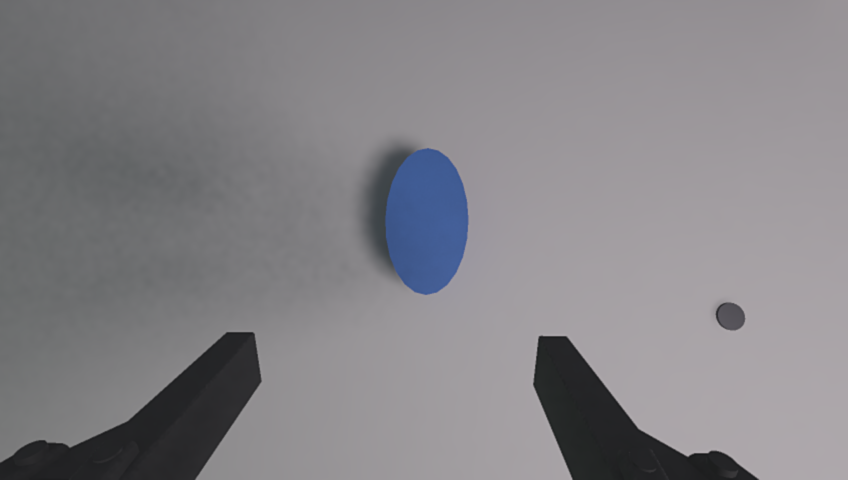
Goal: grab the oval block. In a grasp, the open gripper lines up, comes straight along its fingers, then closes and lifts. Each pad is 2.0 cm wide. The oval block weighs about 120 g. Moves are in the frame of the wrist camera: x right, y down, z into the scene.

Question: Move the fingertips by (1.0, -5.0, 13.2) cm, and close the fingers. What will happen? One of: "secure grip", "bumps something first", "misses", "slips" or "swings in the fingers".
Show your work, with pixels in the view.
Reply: Open fingertips: (360, 225) and (490, 226)
Their height above the table: 1.5 cm
Way in: clear.
The fingers overlap it by 2.4 cm from their tips.
Width at the pads: 5.4 cm
Once gripped, the pads press on it head-on.
Weight: about 120 g
Center of mass: (426, 223)
The pads can hold that.
Answer: secure grip

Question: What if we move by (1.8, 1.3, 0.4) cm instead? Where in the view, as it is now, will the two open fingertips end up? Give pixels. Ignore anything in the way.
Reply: (316, 392) and (586, 395)

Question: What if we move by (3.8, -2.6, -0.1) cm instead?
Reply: (371, 281) and (651, 284)

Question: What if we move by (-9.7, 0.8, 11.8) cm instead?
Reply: (196, 310) and (333, 312)

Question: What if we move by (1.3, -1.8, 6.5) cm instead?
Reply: (343, 280) and (521, 282)

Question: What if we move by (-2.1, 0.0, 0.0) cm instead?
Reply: (194, 358) and (471, 361)

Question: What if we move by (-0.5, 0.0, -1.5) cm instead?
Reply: (215, 375) and (533, 379)

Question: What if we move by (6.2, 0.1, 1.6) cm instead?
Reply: (442, 347) and (687, 350)

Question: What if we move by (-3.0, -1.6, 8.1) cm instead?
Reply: (272, 281) and (435, 283)
